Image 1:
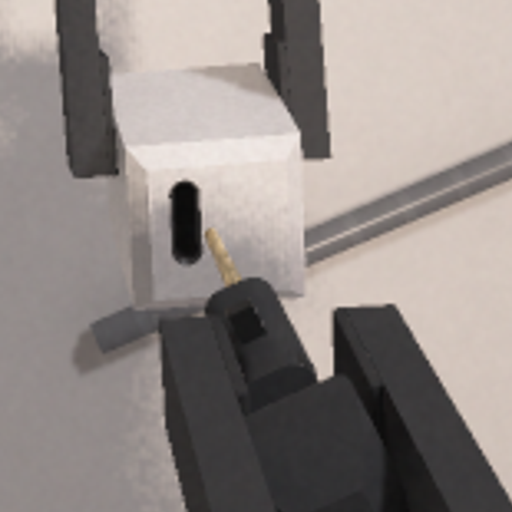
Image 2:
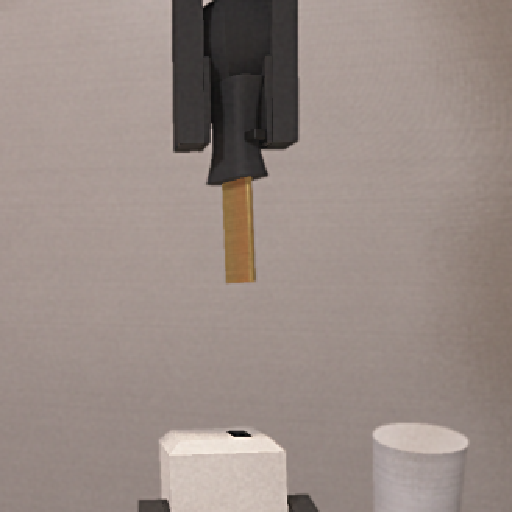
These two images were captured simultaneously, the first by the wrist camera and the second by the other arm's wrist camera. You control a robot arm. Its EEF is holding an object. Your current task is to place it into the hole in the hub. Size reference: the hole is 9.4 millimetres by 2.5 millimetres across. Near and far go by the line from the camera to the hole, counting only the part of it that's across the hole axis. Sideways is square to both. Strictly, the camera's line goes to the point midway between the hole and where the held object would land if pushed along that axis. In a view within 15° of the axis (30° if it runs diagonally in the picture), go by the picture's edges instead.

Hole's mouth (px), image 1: (185, 223)
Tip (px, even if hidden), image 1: (225, 262)
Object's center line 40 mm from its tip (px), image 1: (319, 478)
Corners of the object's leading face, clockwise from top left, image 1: (202, 232), (214, 226), (248, 292), (236, 297)
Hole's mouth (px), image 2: (239, 433)
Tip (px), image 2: (240, 282)
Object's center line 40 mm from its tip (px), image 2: (231, 49)
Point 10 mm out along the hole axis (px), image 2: (236, 378)
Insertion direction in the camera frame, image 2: [0.04, 1.00, -0.02]
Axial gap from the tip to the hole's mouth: 26.9 mm
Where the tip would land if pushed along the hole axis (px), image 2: (247, 439)
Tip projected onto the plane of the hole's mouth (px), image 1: (182, 156)
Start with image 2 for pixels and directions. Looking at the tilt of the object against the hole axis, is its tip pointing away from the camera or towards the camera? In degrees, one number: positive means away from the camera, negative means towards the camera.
2
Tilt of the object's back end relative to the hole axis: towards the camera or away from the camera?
Towards
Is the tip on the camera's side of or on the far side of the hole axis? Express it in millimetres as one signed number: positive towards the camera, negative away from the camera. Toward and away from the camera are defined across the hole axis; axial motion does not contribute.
7.9
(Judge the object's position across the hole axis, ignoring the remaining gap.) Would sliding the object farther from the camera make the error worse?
No
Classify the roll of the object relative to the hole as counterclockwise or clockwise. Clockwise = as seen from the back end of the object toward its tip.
Counterclockwise
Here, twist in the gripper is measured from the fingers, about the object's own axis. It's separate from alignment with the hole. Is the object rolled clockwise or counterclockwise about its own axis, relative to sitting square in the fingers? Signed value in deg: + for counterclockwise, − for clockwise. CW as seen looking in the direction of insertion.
23
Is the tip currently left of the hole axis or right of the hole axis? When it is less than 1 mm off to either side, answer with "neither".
Right
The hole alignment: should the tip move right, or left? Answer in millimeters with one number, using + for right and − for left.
-1.4
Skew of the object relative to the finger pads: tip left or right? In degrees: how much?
Right, 1°
